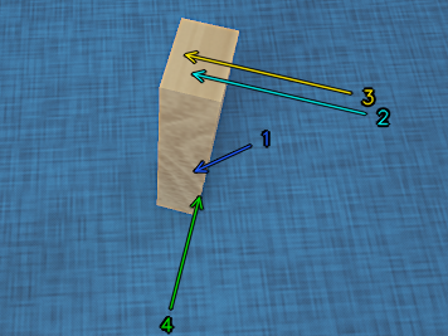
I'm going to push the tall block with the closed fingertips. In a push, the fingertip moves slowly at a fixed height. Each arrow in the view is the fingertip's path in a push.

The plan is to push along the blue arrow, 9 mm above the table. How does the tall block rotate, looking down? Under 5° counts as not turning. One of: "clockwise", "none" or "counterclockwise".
counterclockwise
